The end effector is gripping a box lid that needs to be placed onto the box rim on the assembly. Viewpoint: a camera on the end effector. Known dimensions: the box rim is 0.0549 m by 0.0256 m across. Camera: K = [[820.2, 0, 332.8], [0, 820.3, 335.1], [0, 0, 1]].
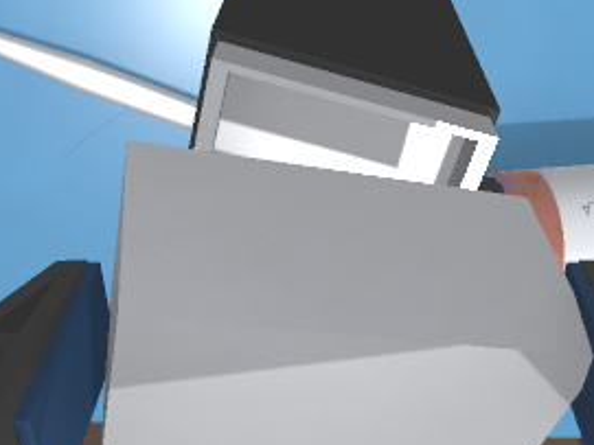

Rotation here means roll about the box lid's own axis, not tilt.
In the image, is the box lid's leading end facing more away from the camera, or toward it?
Away
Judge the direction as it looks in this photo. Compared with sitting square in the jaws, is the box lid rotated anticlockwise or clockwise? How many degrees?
15 deg clockwise
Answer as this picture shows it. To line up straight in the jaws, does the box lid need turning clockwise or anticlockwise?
Anticlockwise
